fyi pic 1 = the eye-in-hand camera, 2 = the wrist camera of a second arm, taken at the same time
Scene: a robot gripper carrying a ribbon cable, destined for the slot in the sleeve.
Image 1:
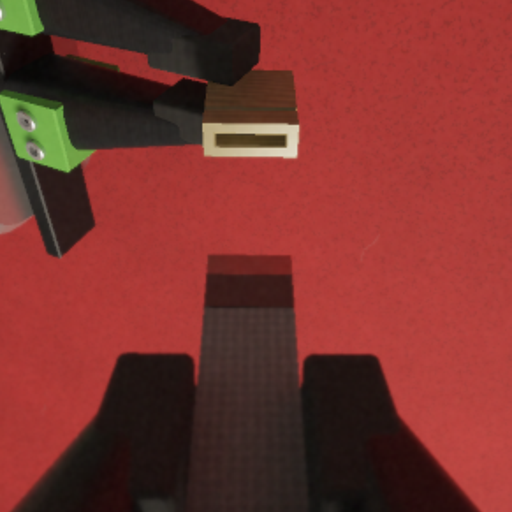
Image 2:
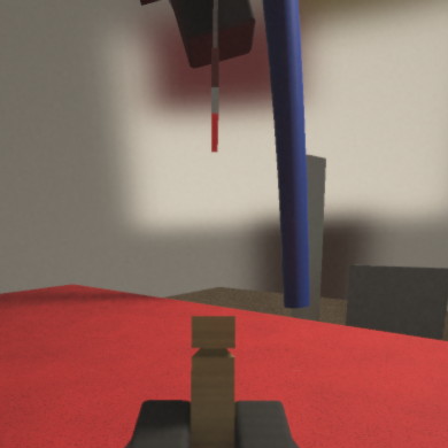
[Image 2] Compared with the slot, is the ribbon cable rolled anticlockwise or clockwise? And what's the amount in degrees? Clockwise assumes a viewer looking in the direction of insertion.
0.0°
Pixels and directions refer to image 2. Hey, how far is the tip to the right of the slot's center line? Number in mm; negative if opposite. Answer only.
0.0
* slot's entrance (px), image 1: (250, 140)
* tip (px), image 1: (249, 257)
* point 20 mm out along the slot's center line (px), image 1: (250, 206)
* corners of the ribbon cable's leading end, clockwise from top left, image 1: (207, 254), (291, 255), (290, 261), (208, 260)
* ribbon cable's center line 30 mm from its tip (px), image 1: (247, 451)
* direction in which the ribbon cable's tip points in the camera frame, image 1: [-0.01, -0.70, 0.72]
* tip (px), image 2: (214, 134)
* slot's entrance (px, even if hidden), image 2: (213, 318)
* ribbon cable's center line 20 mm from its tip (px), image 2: (215, 15)
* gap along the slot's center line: 32.0 mm
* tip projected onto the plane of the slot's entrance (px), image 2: (213, 318)
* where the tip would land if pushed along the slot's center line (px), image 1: (250, 140)
